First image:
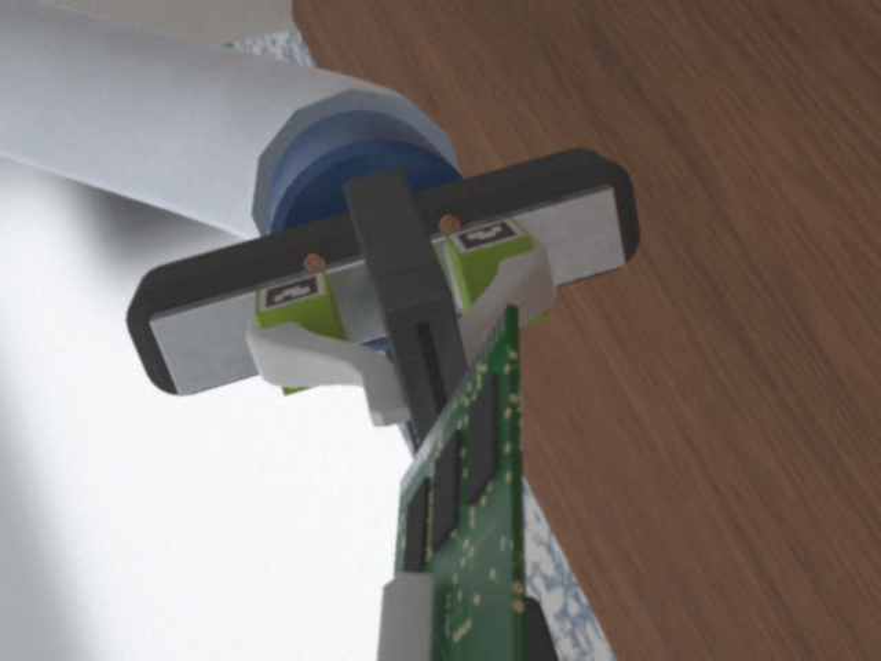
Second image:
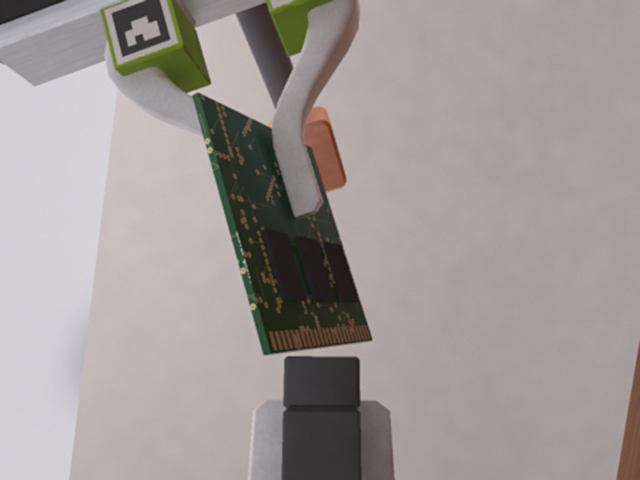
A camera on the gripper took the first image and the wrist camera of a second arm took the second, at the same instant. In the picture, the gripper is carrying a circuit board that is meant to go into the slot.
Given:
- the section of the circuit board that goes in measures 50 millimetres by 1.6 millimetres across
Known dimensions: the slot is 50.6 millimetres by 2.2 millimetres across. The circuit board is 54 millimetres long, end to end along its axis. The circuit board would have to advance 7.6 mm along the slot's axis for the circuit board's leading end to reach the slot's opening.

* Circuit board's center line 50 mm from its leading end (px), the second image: [264, 139]
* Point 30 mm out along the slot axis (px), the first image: [496, 571]

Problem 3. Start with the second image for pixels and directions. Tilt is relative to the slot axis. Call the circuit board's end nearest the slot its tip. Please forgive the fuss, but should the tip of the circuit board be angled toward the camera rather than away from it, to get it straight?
Yes

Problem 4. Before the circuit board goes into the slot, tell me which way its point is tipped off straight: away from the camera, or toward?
Away

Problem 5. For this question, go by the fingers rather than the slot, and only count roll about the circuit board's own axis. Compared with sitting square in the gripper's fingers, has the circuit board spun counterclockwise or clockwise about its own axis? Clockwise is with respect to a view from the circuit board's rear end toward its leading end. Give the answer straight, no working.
Clockwise

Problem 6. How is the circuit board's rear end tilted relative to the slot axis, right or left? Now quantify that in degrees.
Left, 17 degrees
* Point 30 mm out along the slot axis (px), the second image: [322, 227]
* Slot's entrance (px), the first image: [446, 423]
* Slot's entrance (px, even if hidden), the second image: [321, 376]
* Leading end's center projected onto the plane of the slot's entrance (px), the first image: [440, 370]
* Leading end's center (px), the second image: [327, 346]
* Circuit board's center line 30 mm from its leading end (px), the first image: [445, 583]
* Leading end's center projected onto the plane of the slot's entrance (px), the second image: [326, 382]

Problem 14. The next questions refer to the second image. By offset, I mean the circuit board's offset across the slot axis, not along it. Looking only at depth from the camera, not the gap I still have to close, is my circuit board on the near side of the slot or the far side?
It's on the far side.
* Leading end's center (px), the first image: [451, 403]

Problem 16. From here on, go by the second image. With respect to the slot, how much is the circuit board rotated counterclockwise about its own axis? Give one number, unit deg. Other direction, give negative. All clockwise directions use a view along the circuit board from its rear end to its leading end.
-28

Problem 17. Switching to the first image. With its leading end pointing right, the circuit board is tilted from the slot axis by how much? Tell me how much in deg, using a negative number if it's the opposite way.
17

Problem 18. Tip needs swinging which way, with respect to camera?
Away from the camera.

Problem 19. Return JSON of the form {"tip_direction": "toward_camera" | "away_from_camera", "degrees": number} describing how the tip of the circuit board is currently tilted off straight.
{"tip_direction": "toward_camera", "degrees": 2}
